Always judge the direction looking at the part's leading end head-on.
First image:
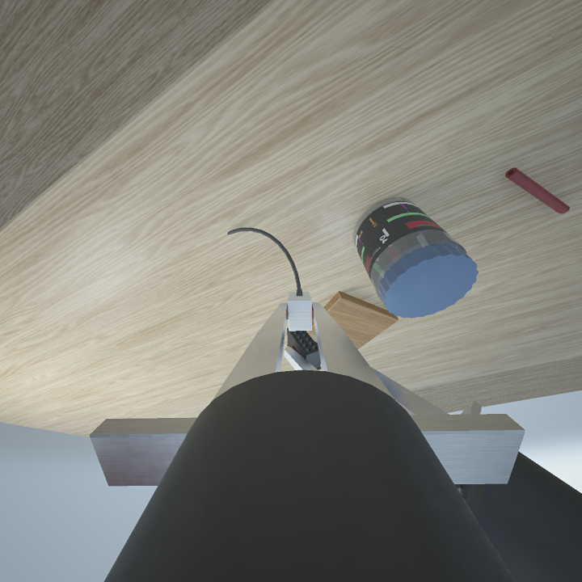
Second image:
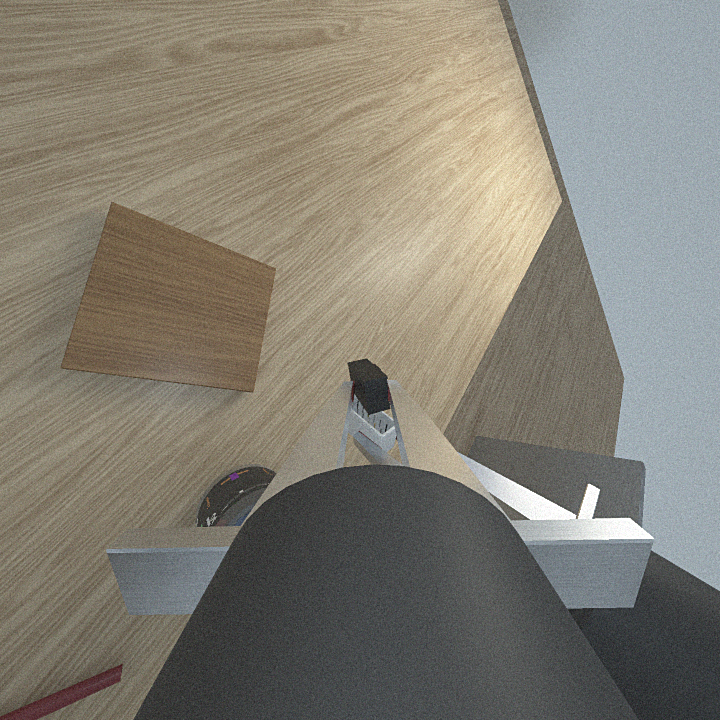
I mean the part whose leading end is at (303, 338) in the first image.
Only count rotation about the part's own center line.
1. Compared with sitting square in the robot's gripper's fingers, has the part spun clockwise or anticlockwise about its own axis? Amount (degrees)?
18 degrees clockwise

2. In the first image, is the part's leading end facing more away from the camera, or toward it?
Toward

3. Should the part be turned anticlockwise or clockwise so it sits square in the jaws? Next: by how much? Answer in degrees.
18 degrees anticlockwise
